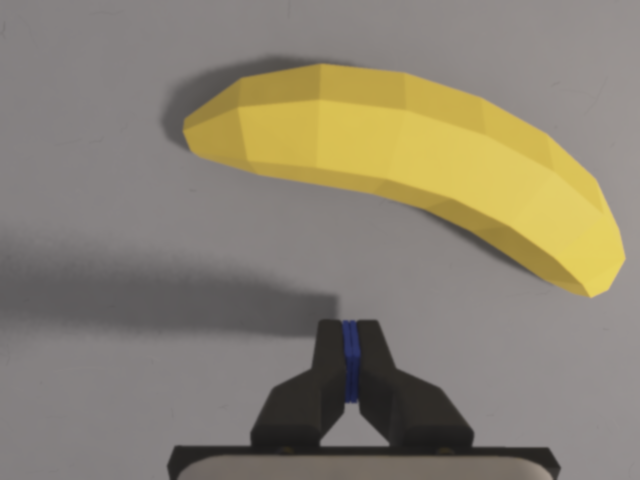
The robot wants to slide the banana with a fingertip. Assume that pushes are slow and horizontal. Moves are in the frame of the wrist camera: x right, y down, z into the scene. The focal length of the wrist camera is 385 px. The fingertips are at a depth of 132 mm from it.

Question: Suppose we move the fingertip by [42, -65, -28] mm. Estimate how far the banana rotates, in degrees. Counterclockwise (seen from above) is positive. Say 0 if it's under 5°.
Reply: 22

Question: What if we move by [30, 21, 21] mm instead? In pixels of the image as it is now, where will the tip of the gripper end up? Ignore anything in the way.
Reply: [419, 380]

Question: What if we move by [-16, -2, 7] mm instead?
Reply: [301, 333]

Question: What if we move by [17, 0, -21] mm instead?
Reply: [411, 362]
